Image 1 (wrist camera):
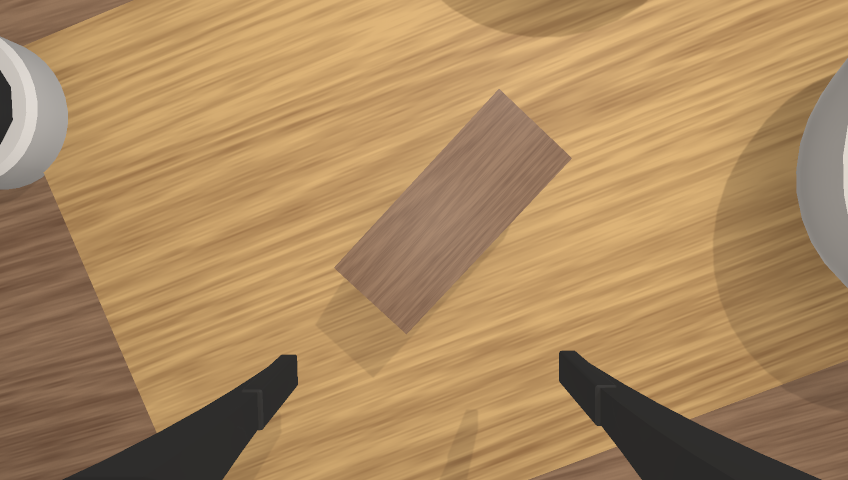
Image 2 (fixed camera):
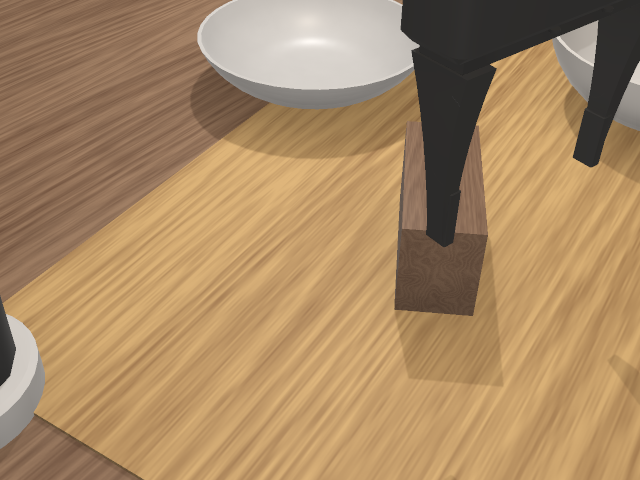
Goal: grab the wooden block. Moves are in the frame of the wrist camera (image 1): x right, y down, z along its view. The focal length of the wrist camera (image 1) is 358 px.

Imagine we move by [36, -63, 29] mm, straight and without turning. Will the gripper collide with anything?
Yes.

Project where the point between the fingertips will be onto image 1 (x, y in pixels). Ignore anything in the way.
[503, 211]

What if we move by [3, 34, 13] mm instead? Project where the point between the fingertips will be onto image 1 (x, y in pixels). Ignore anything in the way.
[433, 436]

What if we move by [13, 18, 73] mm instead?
[448, 355]
